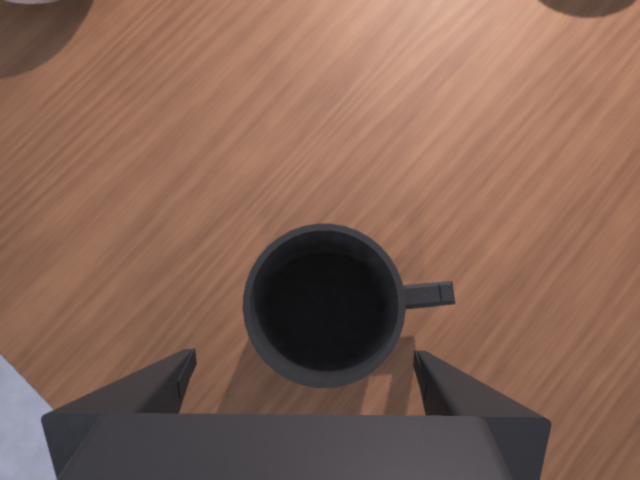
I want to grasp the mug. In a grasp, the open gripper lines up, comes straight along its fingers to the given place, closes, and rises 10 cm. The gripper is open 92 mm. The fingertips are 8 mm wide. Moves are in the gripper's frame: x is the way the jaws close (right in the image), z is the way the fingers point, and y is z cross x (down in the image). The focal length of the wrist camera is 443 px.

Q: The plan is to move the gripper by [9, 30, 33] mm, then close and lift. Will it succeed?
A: No
